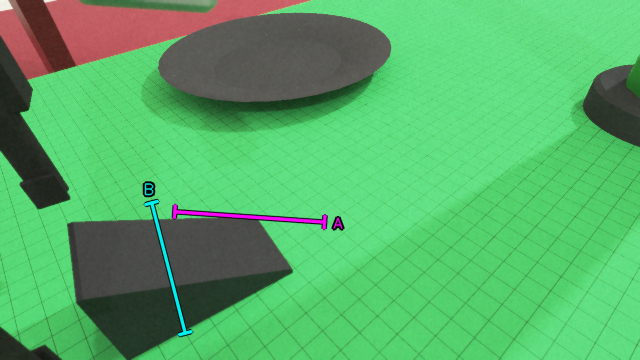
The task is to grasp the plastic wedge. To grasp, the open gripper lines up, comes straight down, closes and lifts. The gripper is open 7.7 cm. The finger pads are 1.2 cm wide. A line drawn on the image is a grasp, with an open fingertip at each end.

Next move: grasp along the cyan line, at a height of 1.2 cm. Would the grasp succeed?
Yes

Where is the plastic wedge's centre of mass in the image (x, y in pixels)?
(170, 271)
